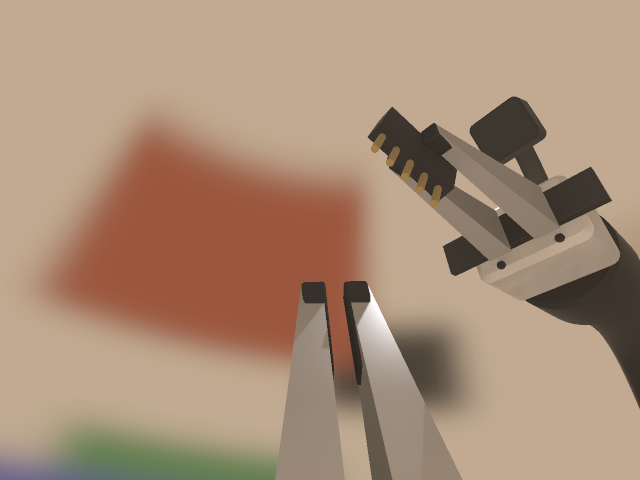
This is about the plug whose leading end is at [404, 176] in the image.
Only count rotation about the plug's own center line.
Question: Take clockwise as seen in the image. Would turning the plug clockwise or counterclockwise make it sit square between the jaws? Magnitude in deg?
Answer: Clockwise, 8°
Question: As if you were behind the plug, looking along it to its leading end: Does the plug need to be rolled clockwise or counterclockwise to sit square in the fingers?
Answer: Counterclockwise
